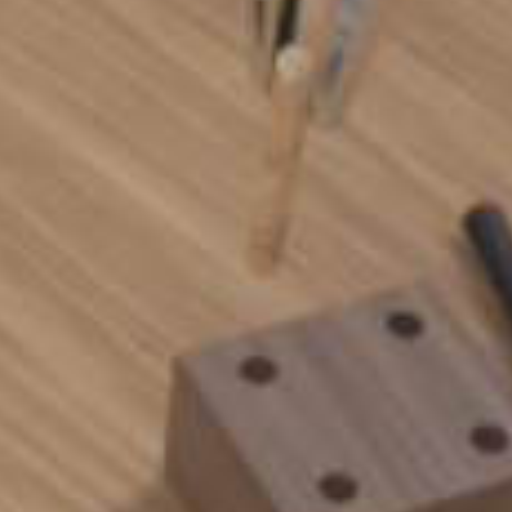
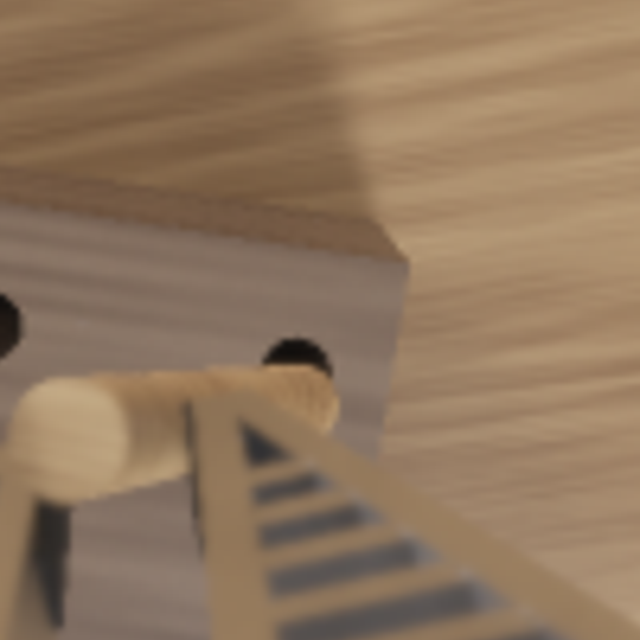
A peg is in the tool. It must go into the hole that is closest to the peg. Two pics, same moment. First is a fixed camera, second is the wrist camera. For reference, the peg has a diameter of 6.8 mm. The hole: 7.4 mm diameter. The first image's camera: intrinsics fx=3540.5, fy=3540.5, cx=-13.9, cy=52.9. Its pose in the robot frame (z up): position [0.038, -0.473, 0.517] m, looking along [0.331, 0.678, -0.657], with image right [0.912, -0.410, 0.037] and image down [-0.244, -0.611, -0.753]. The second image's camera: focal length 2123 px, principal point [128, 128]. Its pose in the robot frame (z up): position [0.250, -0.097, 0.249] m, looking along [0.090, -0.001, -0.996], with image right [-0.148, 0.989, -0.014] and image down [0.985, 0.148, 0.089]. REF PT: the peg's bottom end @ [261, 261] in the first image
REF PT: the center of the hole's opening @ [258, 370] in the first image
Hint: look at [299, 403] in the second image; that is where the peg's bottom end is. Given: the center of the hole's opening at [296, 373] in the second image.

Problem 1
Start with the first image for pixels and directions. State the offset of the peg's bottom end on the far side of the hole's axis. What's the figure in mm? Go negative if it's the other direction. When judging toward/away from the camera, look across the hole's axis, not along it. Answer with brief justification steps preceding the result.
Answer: The first image: leading end at [261, 261], hole at [258, 370]
The second image: leading end at [299, 403], hole at [296, 373]
Let g be the gap along the axis, d the offset away from the first image's camera, and s the offset to the right in the first image
s ≈ -1.8 mm
In the first image it looks 19.7 mm out along the axis: 0.7 g + 0.72 d = 19.7
In the second image it looks 2.6 mm out along the axis: 0.21 g + 0.84 d + 0.51 s = 2.6
Solving: g = 32.1 mm, d = -3.8 mm
=> -3.8
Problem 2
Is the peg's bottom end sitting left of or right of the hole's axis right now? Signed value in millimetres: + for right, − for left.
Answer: -1.8
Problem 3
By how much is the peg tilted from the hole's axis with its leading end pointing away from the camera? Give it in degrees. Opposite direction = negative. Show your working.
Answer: If it were straight, the peg would be seen about 46° from end-on
It's seen about 28° from end-on
Its rear end leans 46 - 28 = 18° toward the camera, so its leading end points away from the camera
=> 18
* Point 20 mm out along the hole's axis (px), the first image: [267, 295]
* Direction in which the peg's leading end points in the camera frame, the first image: [-0.02, 0.52, 0.86]
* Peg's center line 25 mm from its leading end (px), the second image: [239, 413]
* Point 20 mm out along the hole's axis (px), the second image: [309, 416]
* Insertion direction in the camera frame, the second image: [0.01, -0.09, 1.00]
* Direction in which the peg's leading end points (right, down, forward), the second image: [0.26, 0.10, 0.96]
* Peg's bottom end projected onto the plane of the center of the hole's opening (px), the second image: [278, 334]
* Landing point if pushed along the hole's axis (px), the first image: [246, 384]
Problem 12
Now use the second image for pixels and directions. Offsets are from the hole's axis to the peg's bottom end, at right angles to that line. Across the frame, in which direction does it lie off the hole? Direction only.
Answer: left
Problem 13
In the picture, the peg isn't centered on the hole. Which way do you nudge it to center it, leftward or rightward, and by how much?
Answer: Rightward, 1.8 mm
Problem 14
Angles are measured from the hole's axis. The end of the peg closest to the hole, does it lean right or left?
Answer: It leans right.
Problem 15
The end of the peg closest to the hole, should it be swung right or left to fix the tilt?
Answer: It should be swung left.
